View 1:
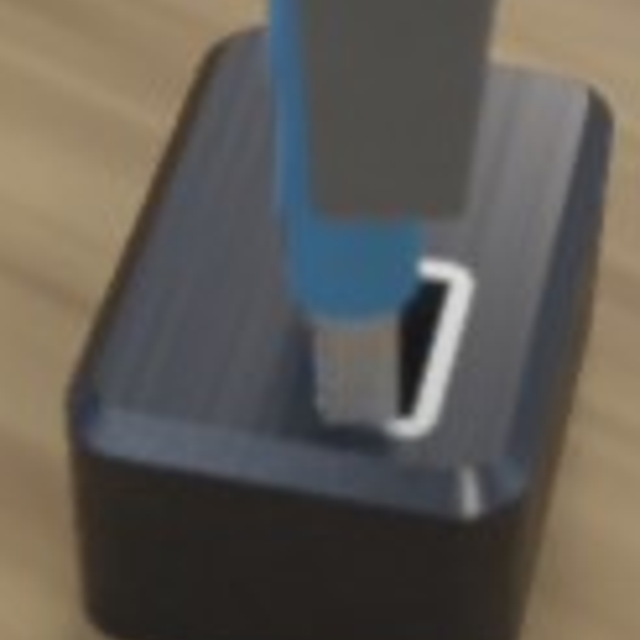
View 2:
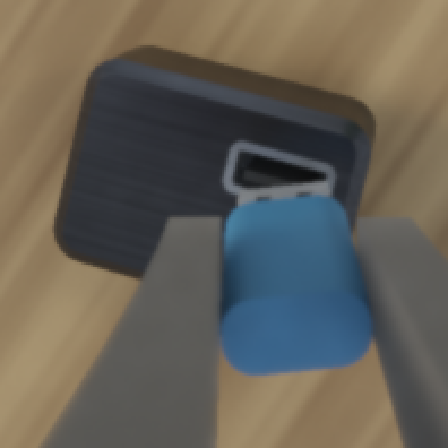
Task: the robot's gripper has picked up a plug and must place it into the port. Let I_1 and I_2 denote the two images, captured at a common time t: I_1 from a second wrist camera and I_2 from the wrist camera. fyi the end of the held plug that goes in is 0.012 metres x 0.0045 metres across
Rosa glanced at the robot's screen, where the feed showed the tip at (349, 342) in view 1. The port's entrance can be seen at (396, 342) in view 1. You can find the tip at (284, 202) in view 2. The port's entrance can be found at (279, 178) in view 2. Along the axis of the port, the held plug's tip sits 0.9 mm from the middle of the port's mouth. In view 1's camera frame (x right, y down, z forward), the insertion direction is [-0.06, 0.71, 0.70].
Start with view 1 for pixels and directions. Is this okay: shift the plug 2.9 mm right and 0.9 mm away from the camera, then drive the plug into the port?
No. Tilt the plug's back end 8 degrees away from the camera, pivoting on its tip. Twist it 20 degrees clockwise, as seen from its back end. Then make that move, and push it straight in.
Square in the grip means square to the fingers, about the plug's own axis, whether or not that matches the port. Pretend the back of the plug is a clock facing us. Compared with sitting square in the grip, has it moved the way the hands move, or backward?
It has moved backward, 6°.
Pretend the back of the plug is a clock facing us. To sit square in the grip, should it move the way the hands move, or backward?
It should move the way the hands move, 6°.
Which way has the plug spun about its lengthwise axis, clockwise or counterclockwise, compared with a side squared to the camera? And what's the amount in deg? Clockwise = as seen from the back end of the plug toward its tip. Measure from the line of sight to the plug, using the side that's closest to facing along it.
Counterclockwise, 6 degrees
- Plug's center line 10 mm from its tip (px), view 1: (347, 242)
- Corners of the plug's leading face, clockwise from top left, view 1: (302, 268), (373, 260), (398, 418), (324, 427)
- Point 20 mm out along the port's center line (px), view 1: (405, 100)
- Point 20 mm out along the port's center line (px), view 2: (259, 214)
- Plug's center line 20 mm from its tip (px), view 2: (288, 247)
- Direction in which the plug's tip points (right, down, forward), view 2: [0.02, -0.02, 1.00]
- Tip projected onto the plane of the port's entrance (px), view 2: (285, 200)
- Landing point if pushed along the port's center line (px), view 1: (349, 352)
